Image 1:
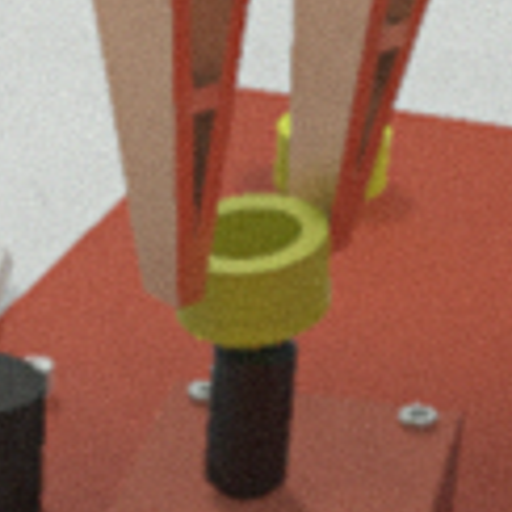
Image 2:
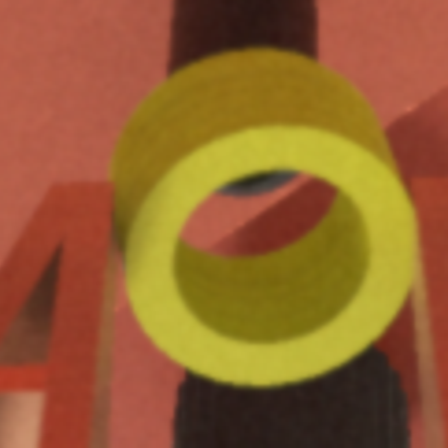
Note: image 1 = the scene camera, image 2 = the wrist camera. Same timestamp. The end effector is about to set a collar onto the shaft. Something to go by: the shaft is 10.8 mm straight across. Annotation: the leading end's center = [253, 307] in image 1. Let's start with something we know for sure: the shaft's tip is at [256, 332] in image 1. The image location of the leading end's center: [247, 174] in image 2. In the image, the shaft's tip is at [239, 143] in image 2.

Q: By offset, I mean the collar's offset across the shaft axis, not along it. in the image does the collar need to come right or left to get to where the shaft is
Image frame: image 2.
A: left
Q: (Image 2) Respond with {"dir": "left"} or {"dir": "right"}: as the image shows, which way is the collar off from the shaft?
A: {"dir": "right"}
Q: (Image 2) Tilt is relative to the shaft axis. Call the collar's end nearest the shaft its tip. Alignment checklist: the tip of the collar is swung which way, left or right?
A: left
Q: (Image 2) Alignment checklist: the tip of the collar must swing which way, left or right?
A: right
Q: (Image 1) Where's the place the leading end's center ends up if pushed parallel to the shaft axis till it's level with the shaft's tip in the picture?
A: [251, 333]
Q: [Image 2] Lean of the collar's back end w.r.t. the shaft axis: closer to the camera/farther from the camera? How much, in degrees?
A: 0°
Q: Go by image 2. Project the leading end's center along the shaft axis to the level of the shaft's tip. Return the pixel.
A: [248, 147]
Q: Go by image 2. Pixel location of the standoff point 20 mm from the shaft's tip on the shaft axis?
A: [233, 305]
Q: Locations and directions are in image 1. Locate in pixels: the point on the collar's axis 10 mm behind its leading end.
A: [248, 236]
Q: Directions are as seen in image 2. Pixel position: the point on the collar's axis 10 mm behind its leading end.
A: [271, 253]
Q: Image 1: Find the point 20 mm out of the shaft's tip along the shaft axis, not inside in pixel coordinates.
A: [269, 181]
